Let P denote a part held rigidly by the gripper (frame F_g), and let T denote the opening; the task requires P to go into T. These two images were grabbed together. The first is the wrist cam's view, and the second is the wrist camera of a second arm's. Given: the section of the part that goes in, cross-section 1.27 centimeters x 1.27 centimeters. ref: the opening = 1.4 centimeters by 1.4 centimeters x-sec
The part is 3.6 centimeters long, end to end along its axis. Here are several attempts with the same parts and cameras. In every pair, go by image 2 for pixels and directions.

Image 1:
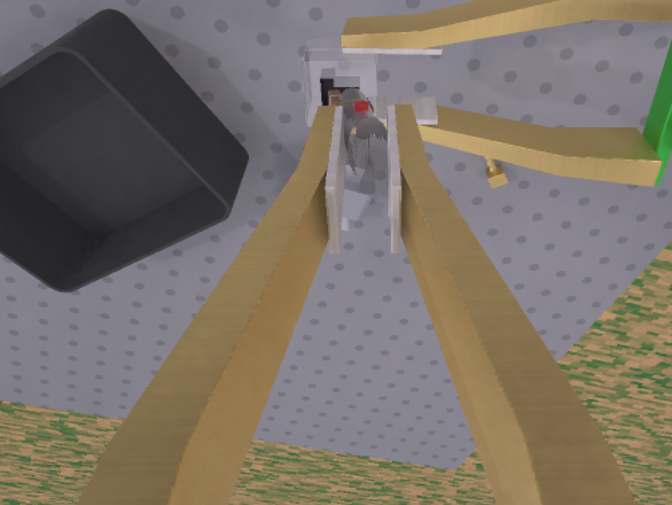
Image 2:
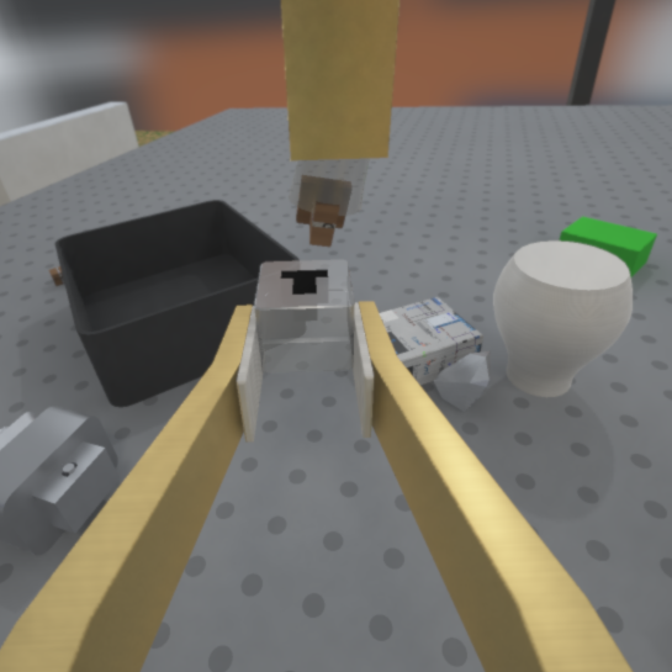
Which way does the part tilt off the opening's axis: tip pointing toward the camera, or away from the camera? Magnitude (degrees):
Away, 12°

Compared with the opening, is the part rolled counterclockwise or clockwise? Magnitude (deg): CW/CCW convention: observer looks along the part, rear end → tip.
0°

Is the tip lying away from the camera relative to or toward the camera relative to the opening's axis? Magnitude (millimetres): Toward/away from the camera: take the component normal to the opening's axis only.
Toward, 4 mm

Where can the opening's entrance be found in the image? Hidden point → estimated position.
[304, 281]

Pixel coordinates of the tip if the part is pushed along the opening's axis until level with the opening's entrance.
[320, 287]

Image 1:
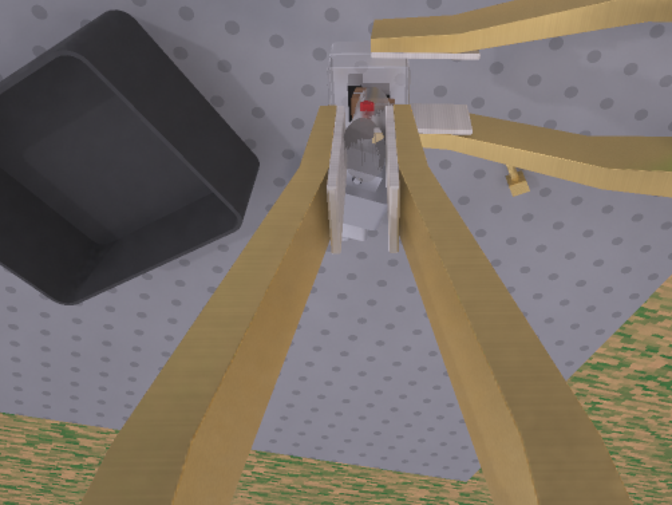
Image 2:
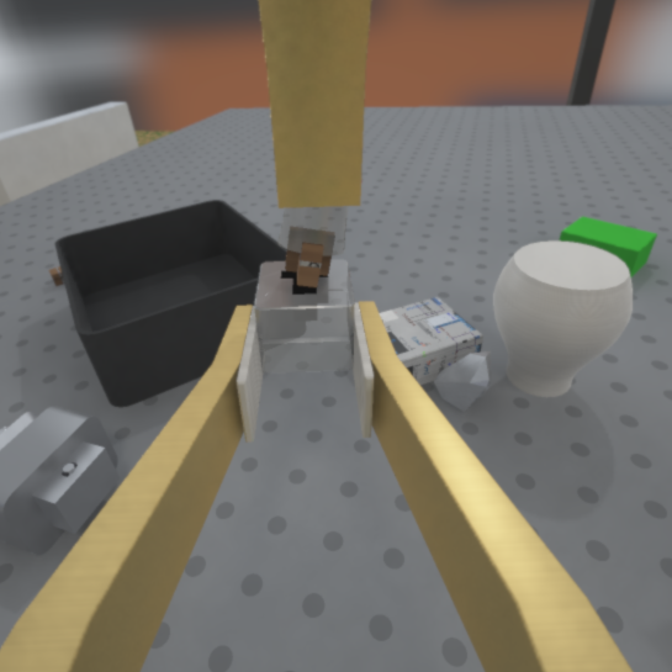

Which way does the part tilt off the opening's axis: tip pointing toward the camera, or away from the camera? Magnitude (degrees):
Toward, 5°

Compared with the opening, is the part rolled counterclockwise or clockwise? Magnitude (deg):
0°

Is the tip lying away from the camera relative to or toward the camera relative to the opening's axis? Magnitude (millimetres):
Toward, 2 mm

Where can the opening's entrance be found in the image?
[304, 281]

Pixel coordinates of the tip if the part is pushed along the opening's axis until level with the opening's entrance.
[307, 285]

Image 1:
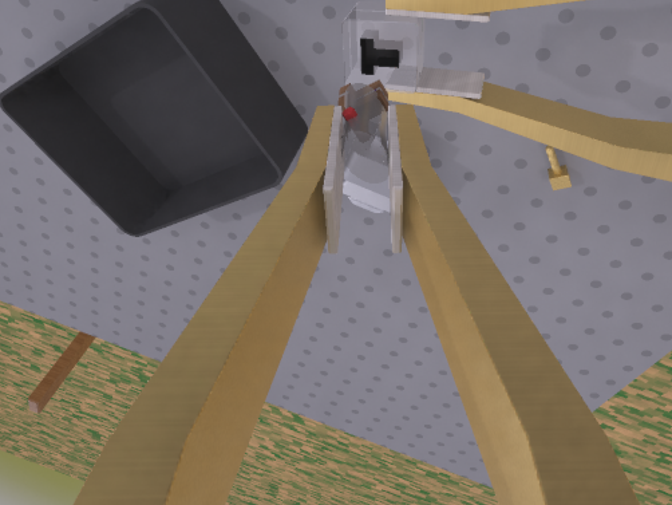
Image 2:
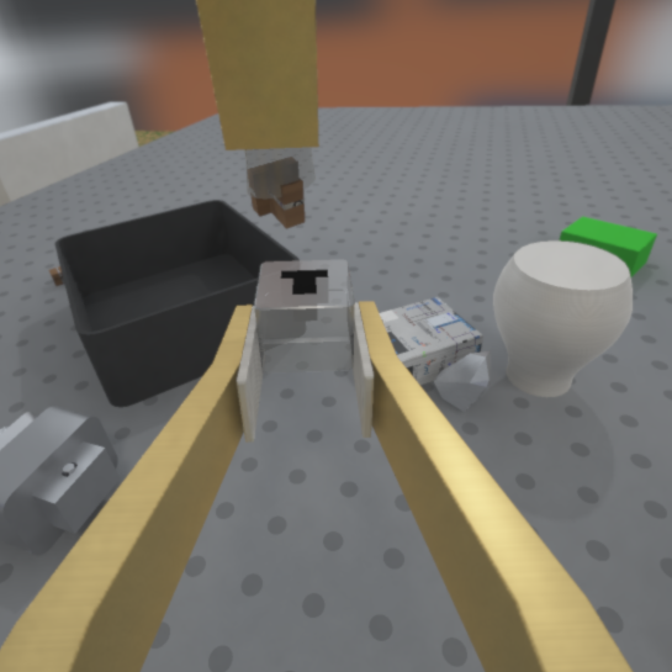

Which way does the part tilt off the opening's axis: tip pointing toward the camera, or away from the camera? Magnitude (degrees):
Away, 11°

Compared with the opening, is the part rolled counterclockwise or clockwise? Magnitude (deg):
Counterclockwise, 28°

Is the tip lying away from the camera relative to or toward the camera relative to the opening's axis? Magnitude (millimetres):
Away, 1 mm

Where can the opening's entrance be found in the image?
[304, 281]

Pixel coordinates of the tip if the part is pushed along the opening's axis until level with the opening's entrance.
[289, 281]

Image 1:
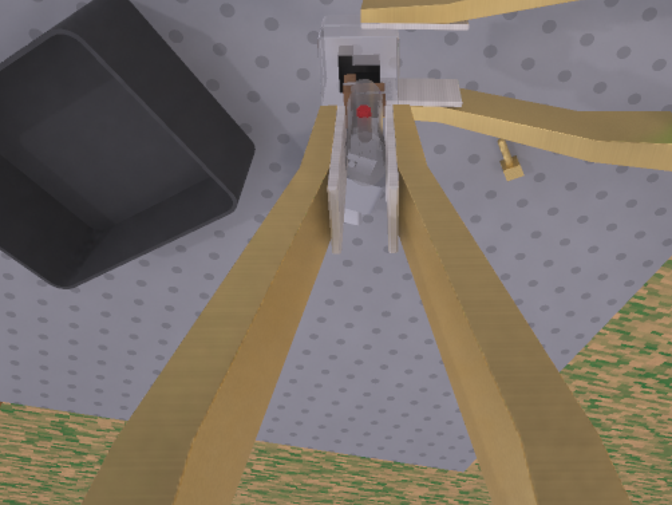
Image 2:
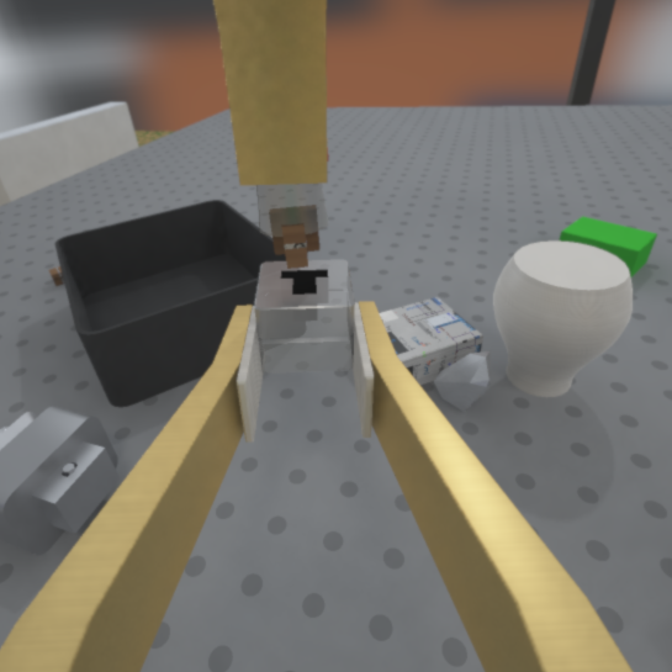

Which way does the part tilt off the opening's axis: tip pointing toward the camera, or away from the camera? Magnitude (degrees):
Away, 1°

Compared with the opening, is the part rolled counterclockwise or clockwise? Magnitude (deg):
Counterclockwise, 1°

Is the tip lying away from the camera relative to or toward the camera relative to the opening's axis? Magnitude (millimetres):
Toward, 2 mm

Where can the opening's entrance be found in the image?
[304, 281]

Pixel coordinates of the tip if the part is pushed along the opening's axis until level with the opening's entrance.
[299, 285]
